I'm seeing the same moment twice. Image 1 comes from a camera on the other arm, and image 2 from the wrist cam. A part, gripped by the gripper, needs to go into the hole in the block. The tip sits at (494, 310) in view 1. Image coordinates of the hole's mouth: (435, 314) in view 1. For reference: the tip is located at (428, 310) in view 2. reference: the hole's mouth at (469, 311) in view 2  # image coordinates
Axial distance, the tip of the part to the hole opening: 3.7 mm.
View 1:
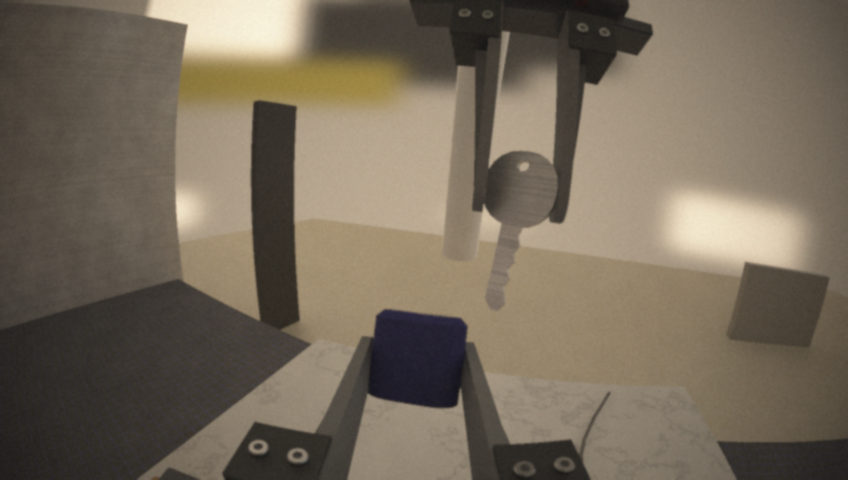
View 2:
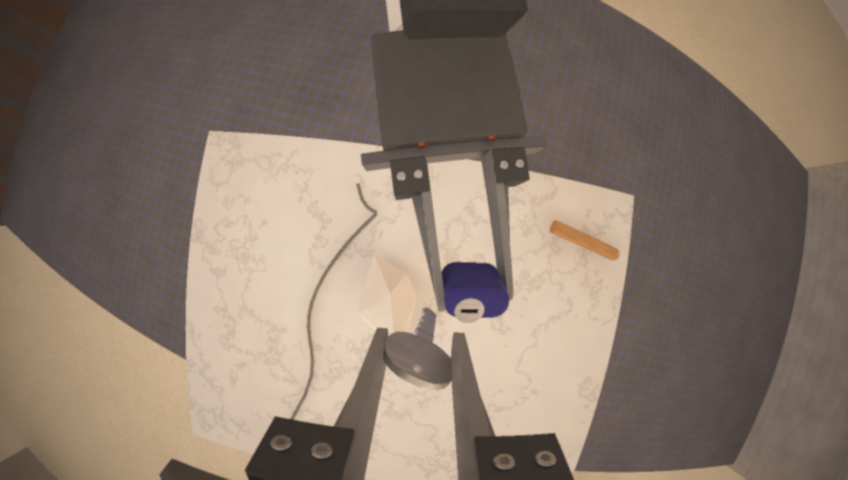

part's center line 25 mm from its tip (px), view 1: (511, 235)
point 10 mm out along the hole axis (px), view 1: (438, 285)
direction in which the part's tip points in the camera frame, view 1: [-0.21, 0.98, 0.00]
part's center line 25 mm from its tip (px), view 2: (423, 337)
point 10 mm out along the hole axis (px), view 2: (472, 323)
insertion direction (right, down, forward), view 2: [-0.03, -0.38, 0.92]
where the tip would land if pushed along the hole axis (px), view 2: (427, 305)
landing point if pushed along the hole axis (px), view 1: (493, 321)
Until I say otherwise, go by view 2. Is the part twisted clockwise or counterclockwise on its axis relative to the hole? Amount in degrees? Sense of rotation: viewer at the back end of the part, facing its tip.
22° clockwise
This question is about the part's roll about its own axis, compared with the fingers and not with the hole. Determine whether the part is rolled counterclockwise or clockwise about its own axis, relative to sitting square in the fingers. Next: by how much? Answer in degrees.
23° clockwise
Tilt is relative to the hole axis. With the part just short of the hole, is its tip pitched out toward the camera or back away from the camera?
Back away from the camera
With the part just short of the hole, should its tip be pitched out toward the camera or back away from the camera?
Out toward the camera
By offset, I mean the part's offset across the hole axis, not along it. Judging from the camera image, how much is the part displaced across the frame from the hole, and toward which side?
18.4 mm toward the left
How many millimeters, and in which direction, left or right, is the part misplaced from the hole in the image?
18.4 mm, left
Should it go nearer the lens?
No
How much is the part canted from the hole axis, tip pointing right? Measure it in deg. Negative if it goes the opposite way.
5
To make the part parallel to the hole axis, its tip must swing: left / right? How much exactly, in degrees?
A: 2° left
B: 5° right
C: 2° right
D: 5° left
D
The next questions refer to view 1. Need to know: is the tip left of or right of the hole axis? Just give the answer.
right
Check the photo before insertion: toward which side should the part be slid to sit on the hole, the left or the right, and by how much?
The left, 19.4 mm
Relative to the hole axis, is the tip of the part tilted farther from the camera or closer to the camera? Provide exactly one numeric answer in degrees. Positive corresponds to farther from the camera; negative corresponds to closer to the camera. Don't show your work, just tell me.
9
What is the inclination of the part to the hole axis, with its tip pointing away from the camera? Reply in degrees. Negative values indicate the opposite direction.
9
